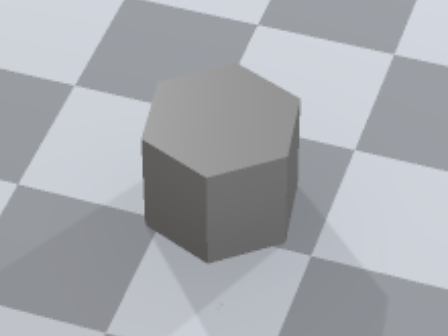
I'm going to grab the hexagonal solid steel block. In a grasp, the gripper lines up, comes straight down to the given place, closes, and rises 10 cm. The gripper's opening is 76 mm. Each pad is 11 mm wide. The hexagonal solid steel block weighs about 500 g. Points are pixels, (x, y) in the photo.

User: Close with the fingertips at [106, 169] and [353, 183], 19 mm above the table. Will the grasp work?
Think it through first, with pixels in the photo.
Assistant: Way in: clear.
The fingers overlap it by 19 mm from their tips.
Width at the pads: 44 mm
Once gripped, the pads press on it head-on.
Weight: about 500 g
Center of mass: [221, 162], 6 mm horizontally from the middle of where it's gripped
The pads can hold that.
Answer: Yes
